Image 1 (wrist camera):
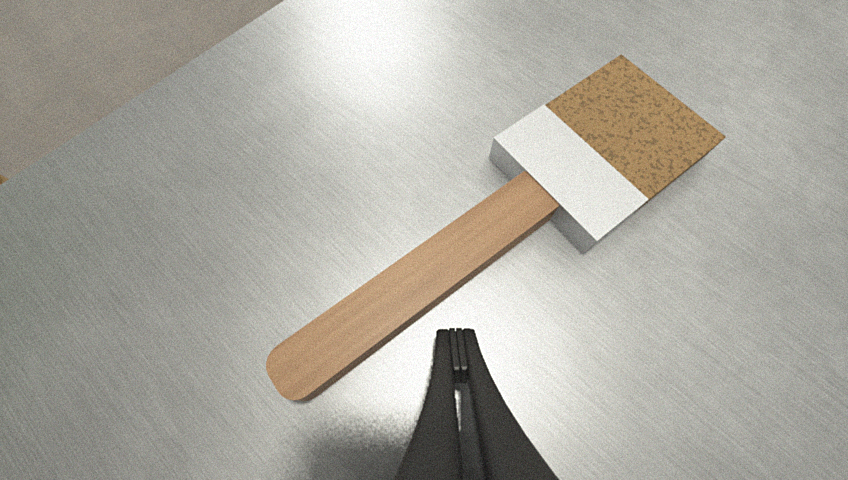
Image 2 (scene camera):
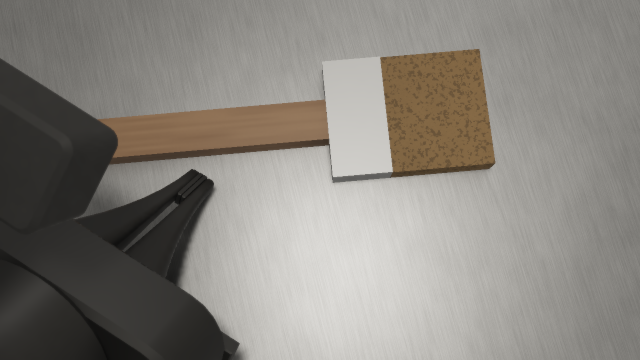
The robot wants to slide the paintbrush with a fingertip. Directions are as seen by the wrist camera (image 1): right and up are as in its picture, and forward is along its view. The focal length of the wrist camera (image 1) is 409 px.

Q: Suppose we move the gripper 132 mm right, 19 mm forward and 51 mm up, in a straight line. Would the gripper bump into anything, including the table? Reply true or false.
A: false
